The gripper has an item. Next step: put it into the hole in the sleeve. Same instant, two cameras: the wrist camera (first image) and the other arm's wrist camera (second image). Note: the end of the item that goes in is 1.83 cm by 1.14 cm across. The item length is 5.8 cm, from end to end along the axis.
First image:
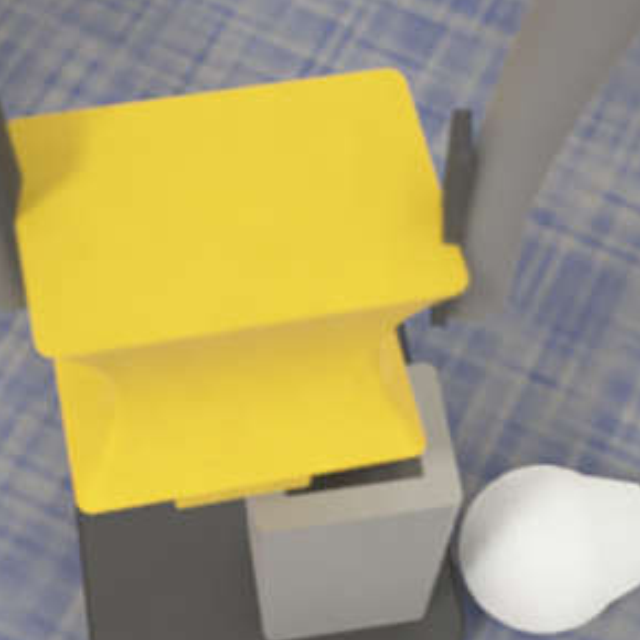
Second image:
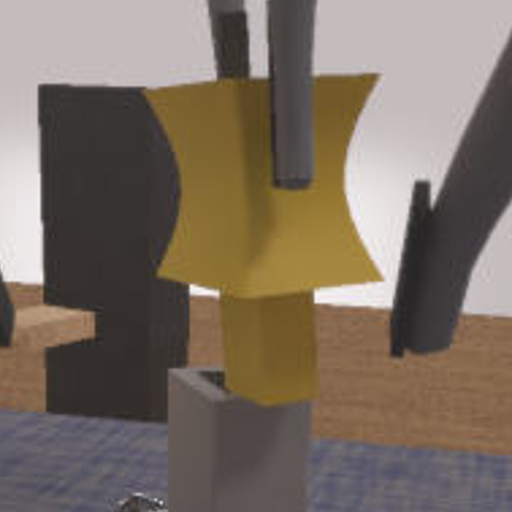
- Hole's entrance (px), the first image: (347,445)
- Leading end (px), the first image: (235,462)
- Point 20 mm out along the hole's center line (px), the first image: (353,384)
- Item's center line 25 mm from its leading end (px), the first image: (234,370)
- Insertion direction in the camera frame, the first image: [-0.02, 0.37, 0.93]
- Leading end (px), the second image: (270,394)
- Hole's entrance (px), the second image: (238,380)
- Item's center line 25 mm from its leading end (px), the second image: (264,266)
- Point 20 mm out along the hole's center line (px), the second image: (240,284)
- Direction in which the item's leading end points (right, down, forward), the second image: [0.05, 0.95, 0.30]
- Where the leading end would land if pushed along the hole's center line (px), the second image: (270,398)
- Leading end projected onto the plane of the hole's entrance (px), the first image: (235,464)

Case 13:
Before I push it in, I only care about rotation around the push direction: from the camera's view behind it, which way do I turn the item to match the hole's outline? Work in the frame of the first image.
Clockwise

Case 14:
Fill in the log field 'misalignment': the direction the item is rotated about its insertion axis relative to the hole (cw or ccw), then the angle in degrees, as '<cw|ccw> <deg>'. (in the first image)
ccw 3.1

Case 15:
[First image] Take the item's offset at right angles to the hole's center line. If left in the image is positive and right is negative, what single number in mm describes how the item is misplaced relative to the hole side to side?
+15.6 mm

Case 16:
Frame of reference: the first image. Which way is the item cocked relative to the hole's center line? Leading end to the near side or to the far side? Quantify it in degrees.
Near side, 4.5 degrees

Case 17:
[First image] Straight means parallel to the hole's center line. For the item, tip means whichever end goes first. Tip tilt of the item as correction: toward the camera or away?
As correction, the tip should be tilted 4.5° away from the camera.

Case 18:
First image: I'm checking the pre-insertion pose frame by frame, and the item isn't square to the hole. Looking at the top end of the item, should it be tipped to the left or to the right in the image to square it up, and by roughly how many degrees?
To the left, about 1.9°

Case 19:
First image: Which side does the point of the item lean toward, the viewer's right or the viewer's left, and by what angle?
The viewer's left, 1.9°

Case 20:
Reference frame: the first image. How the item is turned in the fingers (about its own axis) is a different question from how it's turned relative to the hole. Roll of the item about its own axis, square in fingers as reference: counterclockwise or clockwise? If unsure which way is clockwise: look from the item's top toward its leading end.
Counterclockwise

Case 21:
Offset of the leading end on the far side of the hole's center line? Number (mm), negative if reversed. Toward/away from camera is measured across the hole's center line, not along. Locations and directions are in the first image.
-2.7

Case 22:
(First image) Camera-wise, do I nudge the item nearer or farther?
farther

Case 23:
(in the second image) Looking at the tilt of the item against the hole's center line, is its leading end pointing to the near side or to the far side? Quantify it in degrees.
Near side, 0.6 degrees
